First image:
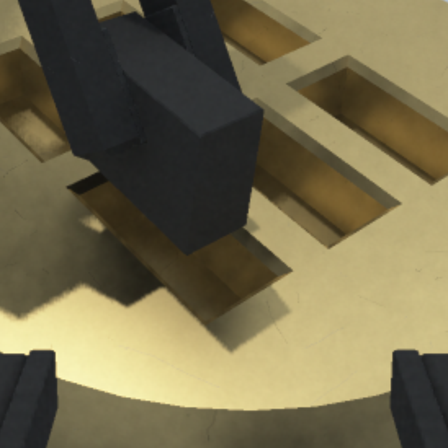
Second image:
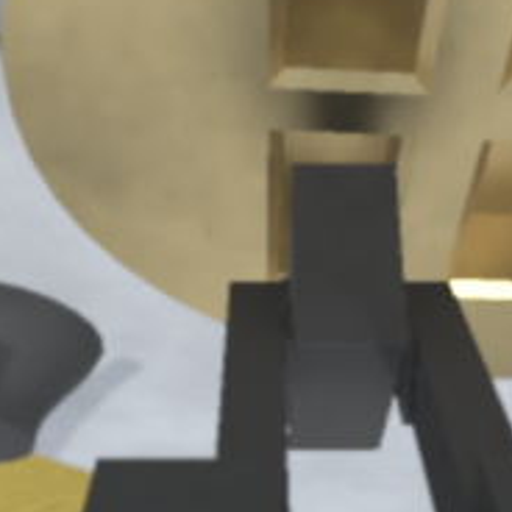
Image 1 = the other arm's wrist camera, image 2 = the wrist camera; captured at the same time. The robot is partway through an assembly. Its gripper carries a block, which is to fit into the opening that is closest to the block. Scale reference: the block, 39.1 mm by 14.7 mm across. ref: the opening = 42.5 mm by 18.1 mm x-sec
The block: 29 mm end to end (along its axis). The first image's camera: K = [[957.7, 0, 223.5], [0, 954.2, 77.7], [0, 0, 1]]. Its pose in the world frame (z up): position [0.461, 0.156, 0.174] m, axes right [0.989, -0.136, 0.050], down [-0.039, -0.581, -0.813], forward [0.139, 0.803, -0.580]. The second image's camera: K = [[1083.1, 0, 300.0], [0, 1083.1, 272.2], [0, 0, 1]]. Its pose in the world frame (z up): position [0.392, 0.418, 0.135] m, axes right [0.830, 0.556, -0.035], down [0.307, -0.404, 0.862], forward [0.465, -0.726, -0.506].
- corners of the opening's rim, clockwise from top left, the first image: (78, 188), (148, 155), (279, 269), (206, 313)
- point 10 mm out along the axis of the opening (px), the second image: (333, 272)
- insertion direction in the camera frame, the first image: [-0.05, 0.81, 0.58]
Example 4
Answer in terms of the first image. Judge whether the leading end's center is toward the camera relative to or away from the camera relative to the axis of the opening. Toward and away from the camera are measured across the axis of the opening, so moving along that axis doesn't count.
away
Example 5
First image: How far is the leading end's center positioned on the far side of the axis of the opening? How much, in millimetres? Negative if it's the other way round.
+5.2
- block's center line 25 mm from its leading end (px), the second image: (341, 381)
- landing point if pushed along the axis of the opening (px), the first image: (155, 209)
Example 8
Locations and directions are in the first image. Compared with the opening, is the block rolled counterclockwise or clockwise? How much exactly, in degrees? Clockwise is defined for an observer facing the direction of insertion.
0°
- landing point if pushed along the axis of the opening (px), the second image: (336, 197)
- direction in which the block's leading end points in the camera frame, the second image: [-0.01, -0.87, 0.49]
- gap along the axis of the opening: 6.8 mm
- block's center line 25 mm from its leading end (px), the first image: (163, 83)
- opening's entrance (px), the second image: (334, 220)
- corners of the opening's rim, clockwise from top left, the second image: (281, 138), (403, 144), (377, 286), (277, 281)
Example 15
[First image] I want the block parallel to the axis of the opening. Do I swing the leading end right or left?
right
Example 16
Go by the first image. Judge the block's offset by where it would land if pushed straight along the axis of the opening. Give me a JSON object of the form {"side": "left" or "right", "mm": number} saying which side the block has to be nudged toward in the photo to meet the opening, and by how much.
{"side": "right", "mm": 4.1}
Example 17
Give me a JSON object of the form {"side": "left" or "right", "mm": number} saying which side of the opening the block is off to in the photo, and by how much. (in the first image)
{"side": "left", "mm": 4.1}
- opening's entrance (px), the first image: (174, 227)
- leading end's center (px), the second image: (335, 233)
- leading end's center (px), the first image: (155, 184)
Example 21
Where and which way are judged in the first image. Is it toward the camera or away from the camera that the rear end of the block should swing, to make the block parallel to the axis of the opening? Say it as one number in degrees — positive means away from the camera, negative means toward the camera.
-1
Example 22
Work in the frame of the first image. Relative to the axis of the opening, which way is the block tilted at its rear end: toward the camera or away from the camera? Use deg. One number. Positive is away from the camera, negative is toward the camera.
+1
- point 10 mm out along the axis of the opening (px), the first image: (175, 190)
